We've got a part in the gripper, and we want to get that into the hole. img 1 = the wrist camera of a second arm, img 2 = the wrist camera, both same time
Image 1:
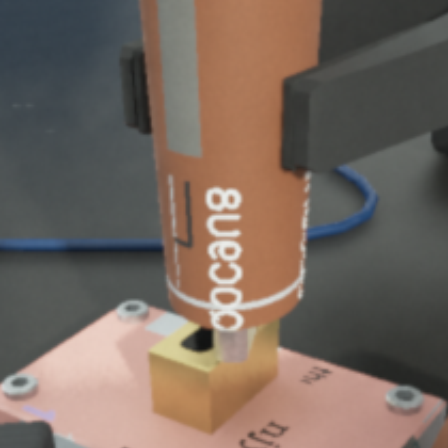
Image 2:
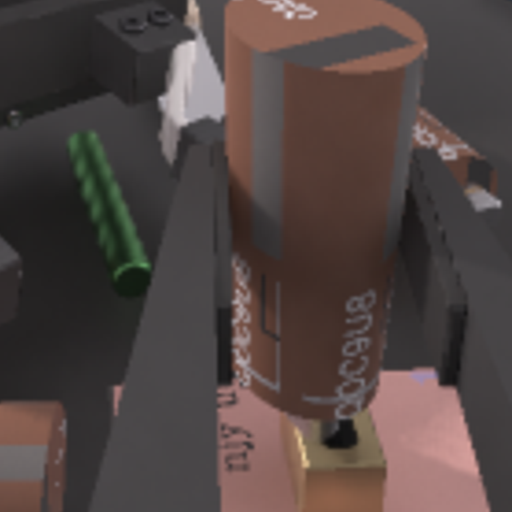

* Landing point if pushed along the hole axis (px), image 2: (299, 410)
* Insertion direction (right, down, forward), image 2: [0.00, 0.92, 0.40]
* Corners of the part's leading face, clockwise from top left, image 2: (261, 387), (288, 376), (339, 432), (310, 445)
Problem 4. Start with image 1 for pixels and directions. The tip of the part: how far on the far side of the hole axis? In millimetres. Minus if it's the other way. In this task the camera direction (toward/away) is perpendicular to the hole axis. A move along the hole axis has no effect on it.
-3.5
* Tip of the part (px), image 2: (299, 409)
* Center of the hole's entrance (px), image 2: (332, 412)
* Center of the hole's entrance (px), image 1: (215, 330)
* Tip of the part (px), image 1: (236, 340)
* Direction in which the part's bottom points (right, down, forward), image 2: [0.00, 0.92, 0.40]
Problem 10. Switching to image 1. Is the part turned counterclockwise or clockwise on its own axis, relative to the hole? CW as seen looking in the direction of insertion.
Counterclockwise
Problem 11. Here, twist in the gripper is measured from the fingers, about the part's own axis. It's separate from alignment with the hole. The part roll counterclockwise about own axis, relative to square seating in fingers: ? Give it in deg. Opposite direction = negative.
+29
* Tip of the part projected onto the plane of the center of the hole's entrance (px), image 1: (236, 341)
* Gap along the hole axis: 0.2 mm
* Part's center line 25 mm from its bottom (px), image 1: (234, 192)
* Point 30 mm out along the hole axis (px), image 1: (209, 152)
